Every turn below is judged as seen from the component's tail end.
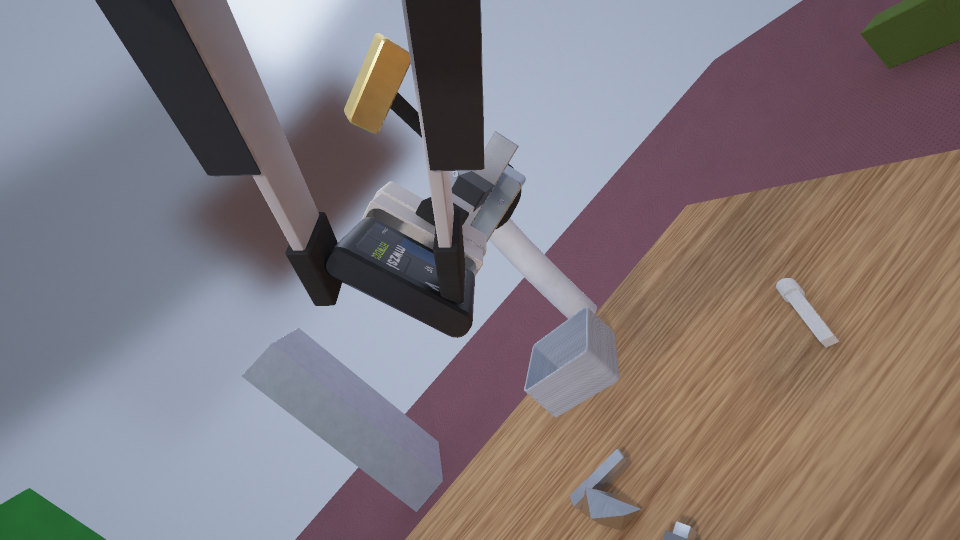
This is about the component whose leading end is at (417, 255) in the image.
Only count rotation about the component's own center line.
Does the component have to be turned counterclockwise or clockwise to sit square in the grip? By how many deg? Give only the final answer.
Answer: counterclockwise, 32°
